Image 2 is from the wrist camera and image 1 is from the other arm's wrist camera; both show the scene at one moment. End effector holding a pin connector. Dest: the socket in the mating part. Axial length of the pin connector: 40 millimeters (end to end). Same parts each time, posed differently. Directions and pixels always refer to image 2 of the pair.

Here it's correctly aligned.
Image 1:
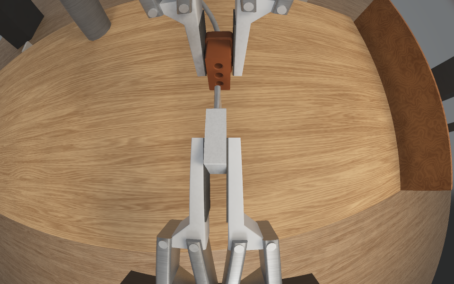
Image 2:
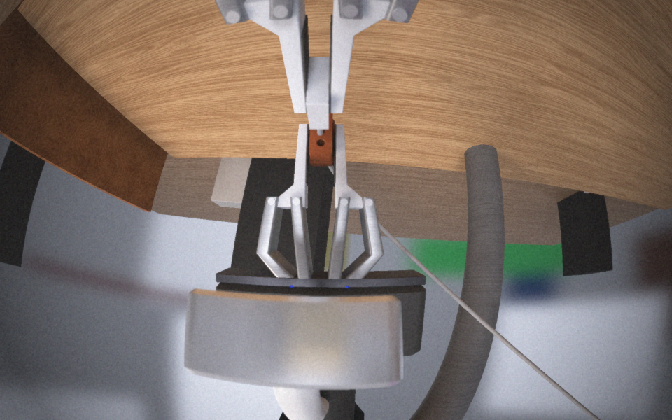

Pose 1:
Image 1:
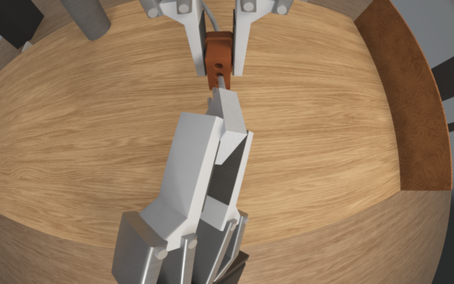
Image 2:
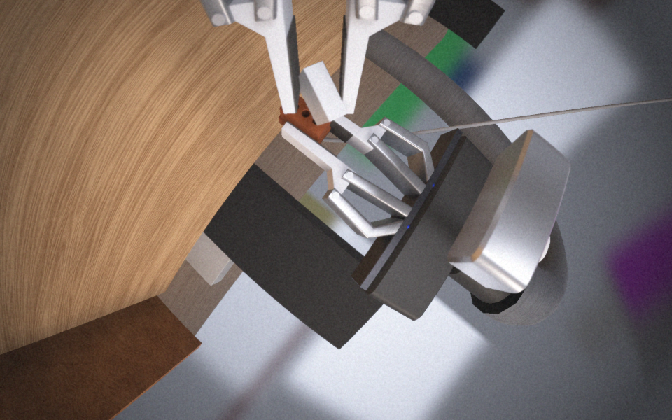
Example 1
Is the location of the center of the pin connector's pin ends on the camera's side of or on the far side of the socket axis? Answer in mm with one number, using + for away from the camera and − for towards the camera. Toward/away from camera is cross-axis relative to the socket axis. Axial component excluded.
1.8

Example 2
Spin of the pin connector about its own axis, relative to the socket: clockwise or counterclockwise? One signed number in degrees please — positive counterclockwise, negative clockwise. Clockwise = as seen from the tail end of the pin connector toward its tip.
-26

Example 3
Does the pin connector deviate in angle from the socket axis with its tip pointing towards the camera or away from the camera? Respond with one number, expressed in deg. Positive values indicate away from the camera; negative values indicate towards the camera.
14

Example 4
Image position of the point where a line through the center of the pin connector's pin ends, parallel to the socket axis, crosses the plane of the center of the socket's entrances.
(307, 110)

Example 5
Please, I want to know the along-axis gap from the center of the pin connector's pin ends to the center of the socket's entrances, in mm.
10.1
